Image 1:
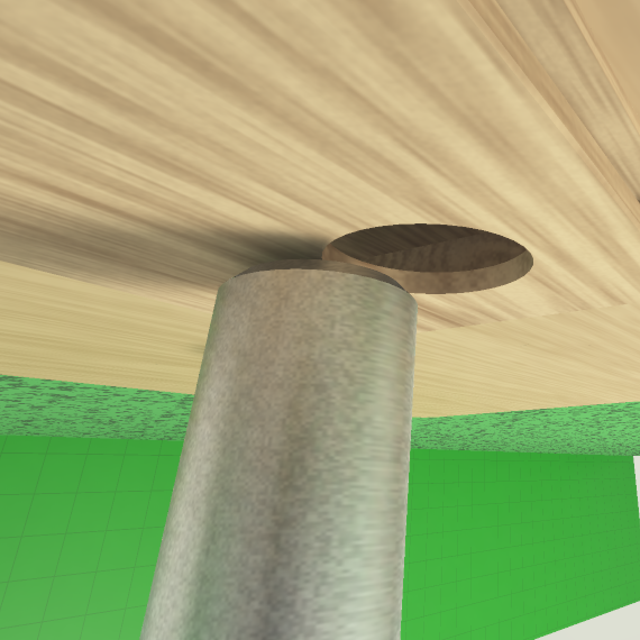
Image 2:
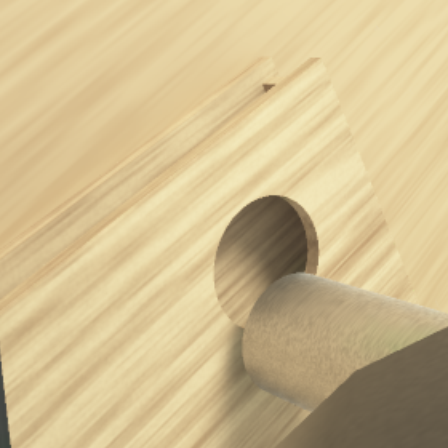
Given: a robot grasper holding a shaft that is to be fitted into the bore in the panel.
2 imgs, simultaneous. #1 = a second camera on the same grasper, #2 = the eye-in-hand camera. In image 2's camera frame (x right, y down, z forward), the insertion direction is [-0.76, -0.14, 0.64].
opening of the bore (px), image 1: (429, 264)
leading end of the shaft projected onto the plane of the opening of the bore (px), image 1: (326, 268)
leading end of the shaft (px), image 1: (323, 289)
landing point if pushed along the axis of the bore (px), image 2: (277, 328)
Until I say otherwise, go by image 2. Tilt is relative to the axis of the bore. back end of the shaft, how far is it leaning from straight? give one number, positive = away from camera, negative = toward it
-3°
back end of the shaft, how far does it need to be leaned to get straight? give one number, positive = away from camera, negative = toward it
+3°
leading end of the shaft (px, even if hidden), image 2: (286, 331)
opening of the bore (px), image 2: (269, 263)
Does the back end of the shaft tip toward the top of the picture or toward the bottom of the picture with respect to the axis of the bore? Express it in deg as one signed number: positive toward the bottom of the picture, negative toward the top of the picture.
1
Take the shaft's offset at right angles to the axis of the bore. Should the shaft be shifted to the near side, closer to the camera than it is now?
Yes
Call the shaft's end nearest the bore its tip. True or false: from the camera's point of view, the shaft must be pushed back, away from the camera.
False
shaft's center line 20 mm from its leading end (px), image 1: (300, 460)
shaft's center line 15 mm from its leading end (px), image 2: (338, 350)
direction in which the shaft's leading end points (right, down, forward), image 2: [-0.72, -0.15, 0.67]
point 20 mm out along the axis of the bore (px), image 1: (422, 432)
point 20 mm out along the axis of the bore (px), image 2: (344, 282)
